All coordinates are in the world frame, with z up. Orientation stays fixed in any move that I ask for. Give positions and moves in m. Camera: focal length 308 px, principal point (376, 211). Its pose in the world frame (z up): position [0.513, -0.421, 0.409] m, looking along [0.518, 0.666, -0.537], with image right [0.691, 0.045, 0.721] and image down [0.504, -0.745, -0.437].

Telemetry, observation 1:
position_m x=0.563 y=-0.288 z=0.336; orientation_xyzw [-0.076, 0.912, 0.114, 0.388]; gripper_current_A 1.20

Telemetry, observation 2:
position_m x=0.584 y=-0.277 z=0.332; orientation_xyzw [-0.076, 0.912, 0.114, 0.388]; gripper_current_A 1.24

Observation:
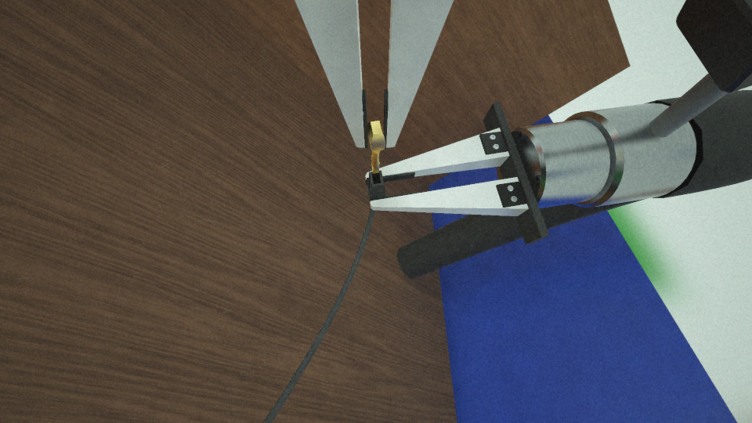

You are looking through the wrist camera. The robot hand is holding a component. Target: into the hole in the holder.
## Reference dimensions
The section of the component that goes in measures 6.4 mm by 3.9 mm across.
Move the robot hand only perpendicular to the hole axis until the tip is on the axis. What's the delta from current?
x=0.002 y=-0.005 z=-0.001
